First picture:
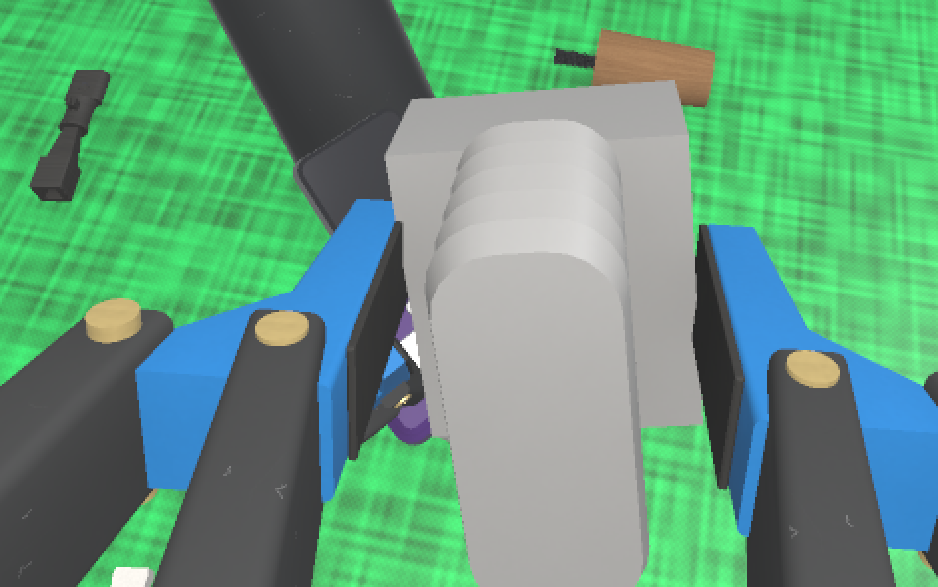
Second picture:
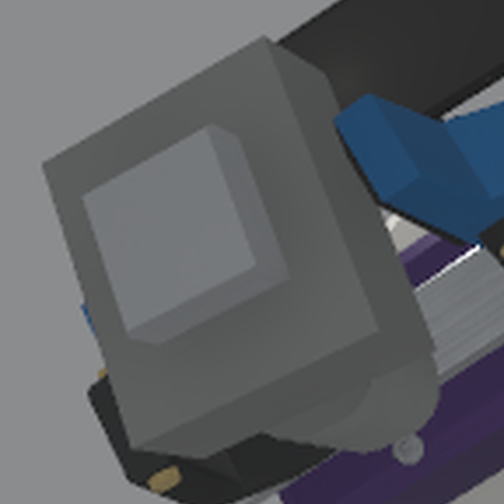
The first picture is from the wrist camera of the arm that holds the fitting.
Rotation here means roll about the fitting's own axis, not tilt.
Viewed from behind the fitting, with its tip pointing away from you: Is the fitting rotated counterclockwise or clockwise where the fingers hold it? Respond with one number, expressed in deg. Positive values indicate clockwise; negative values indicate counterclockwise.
-9

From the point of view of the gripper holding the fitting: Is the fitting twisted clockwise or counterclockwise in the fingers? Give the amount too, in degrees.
counterclockwise, 9°

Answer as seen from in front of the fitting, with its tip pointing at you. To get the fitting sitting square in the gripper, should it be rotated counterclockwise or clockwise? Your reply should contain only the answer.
counterclockwise

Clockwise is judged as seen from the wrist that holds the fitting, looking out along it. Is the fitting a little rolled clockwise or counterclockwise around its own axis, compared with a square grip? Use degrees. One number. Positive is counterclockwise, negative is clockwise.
9
